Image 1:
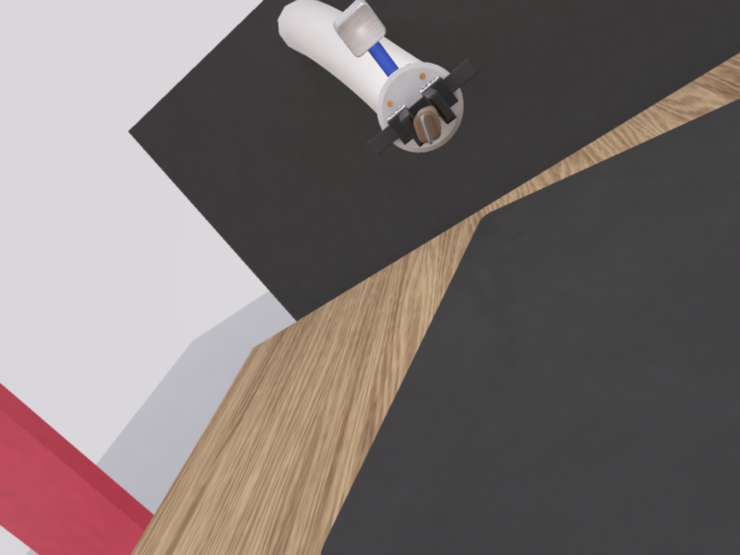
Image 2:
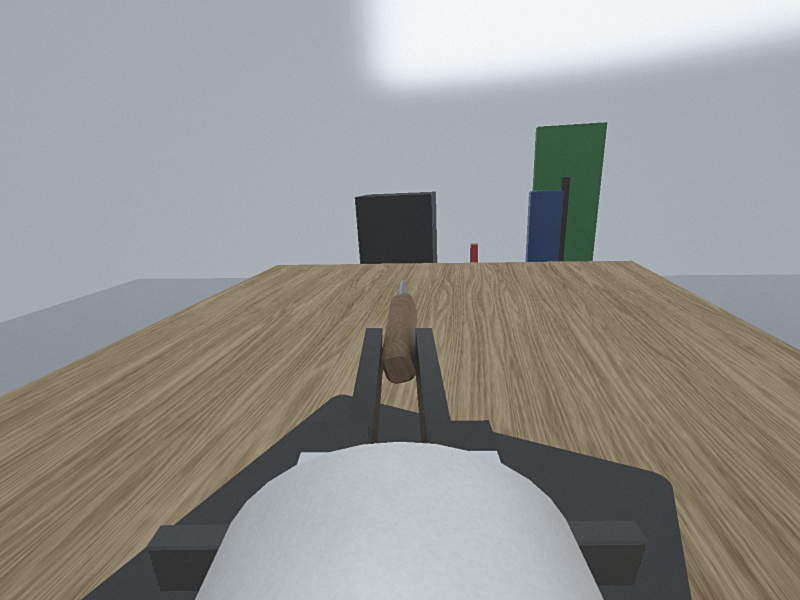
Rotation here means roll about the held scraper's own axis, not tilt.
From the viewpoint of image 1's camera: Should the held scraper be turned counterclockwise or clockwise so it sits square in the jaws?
Counterclockwise

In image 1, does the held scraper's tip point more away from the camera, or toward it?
Toward
